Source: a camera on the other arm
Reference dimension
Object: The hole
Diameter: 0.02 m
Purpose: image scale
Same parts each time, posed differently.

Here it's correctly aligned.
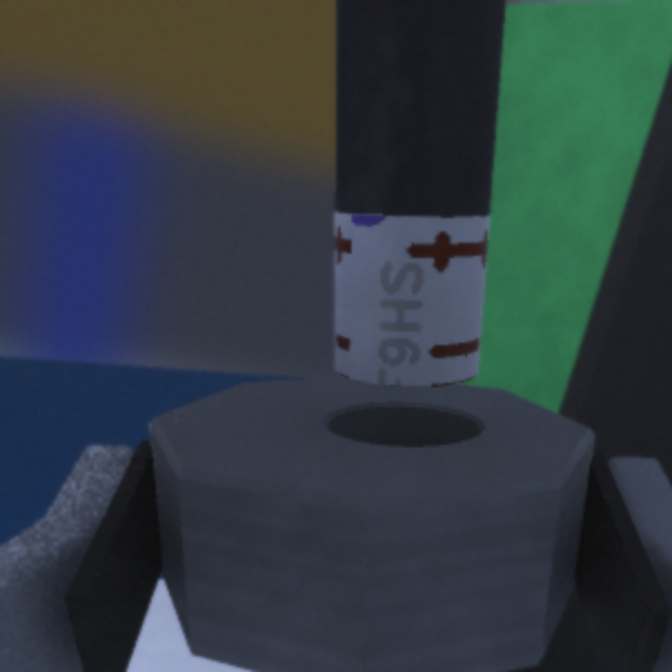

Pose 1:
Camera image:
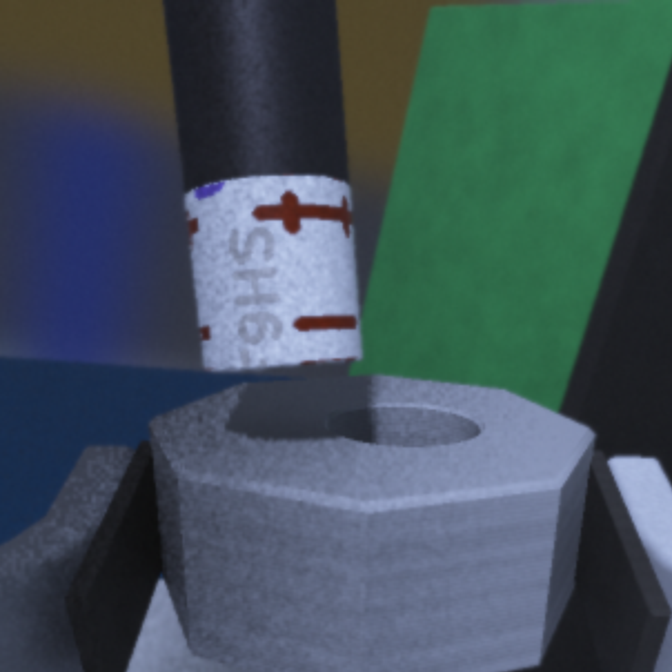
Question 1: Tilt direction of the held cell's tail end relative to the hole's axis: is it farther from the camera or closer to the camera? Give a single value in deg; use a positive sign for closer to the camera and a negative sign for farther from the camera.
-12
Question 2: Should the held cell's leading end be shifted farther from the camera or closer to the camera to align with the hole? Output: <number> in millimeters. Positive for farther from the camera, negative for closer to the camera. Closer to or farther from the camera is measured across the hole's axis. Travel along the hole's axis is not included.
+9
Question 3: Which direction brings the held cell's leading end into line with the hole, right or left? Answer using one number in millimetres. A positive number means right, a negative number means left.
+15
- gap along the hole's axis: 9 mm

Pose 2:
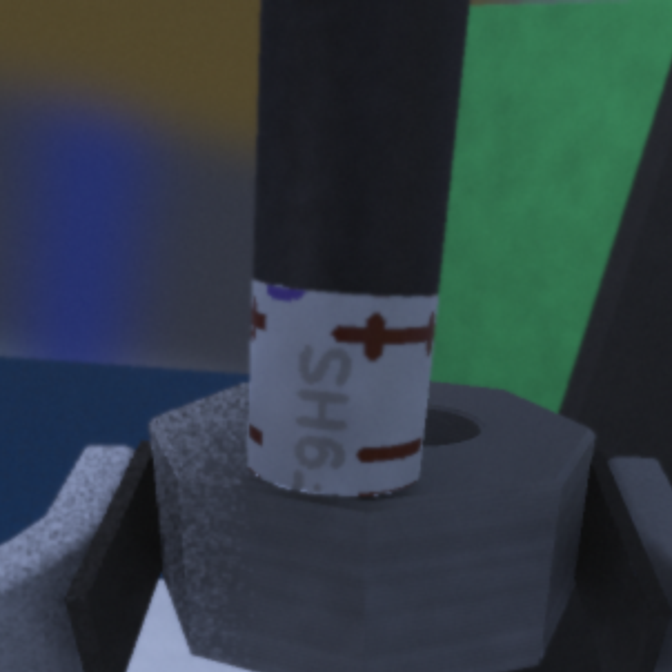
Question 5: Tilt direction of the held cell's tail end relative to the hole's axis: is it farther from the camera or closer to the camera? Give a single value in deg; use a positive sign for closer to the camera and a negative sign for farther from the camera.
-2
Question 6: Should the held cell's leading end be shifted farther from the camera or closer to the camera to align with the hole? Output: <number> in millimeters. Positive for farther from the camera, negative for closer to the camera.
+22
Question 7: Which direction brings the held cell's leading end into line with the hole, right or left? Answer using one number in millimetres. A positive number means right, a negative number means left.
+8
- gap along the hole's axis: 1 mm

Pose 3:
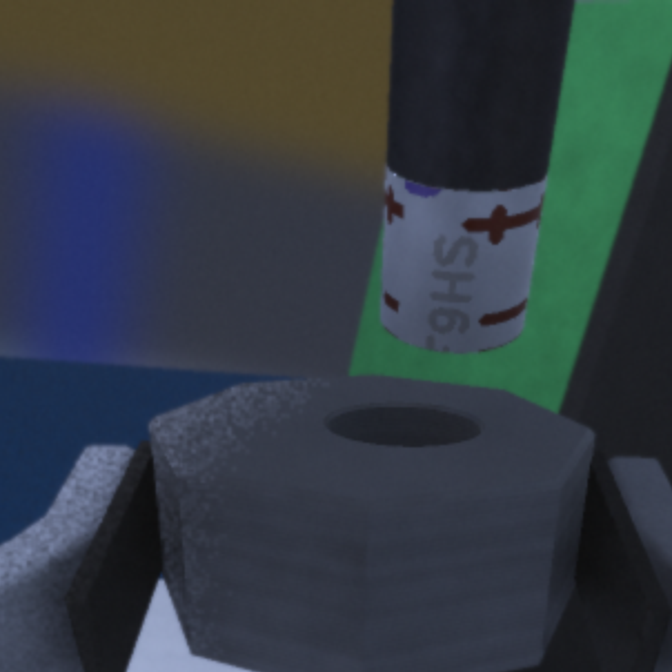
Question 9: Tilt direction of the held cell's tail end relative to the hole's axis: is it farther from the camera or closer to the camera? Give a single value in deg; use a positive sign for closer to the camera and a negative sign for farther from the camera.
+16
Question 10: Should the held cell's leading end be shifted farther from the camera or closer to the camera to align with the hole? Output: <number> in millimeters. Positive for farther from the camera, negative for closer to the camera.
-3
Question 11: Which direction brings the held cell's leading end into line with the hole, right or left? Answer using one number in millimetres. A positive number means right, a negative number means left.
-5
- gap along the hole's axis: 13 mm

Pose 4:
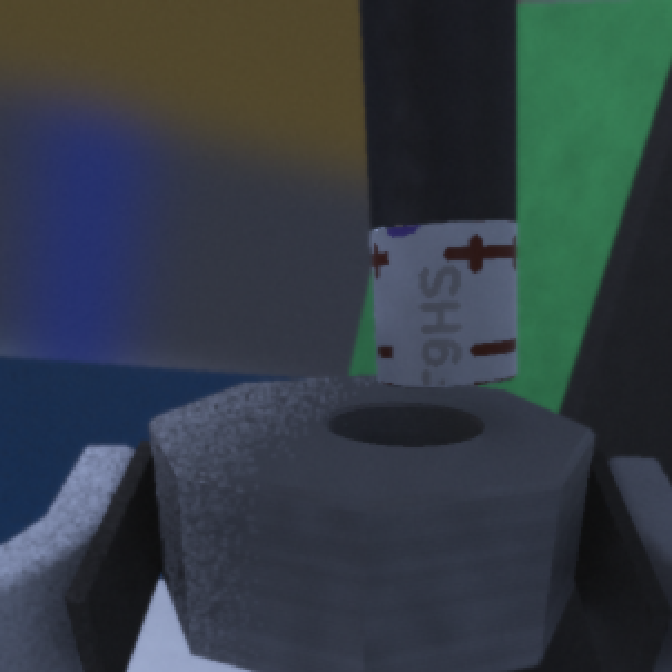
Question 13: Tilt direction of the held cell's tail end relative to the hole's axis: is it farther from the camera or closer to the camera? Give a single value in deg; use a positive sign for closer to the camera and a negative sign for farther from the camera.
-6
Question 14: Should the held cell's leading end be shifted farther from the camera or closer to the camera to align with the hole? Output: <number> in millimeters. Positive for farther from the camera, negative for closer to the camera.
-4
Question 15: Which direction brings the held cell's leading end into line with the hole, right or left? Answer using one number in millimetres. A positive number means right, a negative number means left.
-5
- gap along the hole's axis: 5 mm

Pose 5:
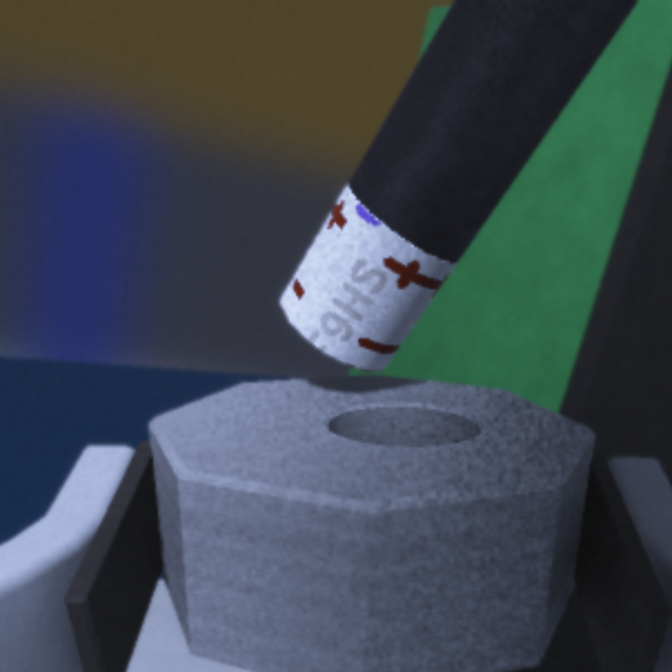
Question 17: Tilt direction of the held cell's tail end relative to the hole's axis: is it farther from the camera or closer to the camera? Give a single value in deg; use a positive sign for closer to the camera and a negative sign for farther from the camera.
+12
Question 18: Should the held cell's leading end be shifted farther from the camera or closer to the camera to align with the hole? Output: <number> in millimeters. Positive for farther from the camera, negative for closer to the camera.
-19
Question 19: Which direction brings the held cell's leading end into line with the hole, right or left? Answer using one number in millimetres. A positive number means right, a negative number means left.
+10
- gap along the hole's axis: 8 mm

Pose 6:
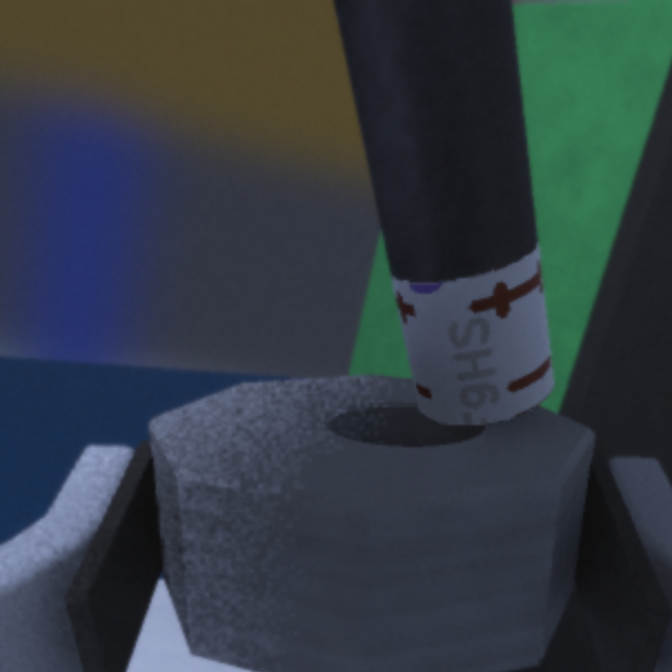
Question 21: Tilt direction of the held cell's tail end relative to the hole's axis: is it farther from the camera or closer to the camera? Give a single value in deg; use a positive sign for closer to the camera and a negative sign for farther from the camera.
+11
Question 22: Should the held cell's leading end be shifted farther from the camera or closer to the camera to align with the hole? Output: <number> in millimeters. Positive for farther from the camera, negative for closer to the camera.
-6
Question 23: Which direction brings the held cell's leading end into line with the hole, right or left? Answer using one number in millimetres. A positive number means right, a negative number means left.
-11
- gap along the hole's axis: 3 mm

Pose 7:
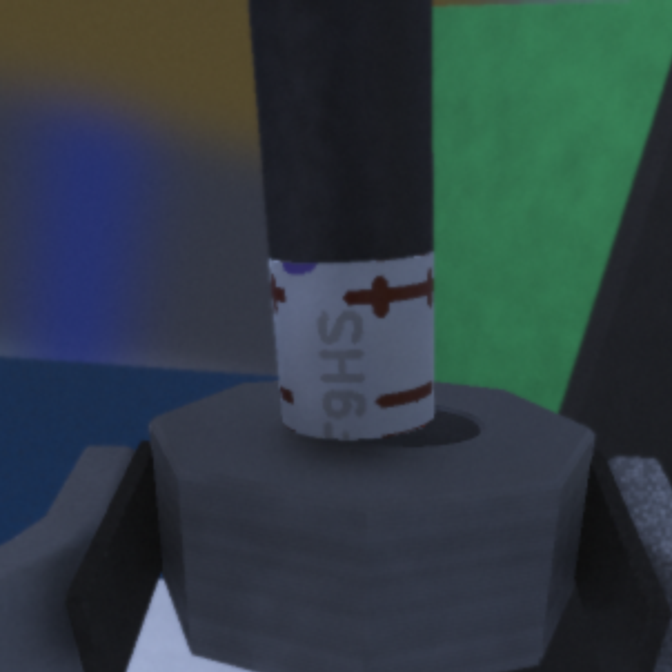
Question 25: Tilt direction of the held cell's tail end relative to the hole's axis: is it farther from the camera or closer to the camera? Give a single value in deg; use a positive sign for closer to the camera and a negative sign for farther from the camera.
+1
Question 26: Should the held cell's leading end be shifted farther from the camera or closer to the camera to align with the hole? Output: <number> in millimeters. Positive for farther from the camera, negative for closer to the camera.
+8
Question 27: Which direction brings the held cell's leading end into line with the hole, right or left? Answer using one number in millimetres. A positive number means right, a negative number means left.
+6
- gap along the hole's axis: 3 mm
